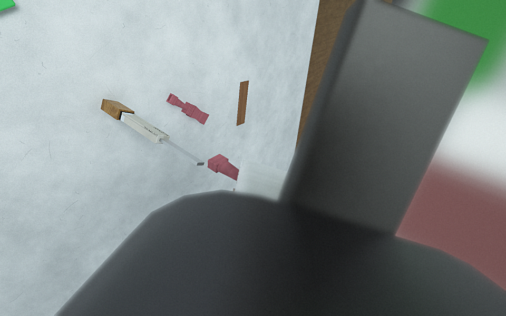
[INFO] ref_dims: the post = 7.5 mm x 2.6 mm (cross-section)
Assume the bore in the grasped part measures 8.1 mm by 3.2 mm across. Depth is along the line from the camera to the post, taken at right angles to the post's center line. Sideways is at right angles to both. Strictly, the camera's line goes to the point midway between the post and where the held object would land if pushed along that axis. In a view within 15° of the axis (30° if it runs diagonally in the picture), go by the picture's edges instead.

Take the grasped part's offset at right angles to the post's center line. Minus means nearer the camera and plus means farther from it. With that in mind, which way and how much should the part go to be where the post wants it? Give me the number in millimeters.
+10 mm

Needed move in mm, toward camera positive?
-10 mm

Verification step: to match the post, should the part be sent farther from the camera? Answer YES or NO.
YES

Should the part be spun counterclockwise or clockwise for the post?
Clockwise

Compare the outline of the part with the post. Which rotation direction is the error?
Counterclockwise

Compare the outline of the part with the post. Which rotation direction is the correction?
Clockwise

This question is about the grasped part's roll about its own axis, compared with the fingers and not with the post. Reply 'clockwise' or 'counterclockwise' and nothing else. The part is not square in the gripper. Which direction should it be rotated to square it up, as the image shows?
clockwise

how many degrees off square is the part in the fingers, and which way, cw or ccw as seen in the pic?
23° ccw

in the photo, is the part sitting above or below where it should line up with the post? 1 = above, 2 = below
1

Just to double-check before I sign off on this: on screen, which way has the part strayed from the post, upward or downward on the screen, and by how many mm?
Upward, 7 mm

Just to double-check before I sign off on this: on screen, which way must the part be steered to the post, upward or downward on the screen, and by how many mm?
Downward, 7 mm
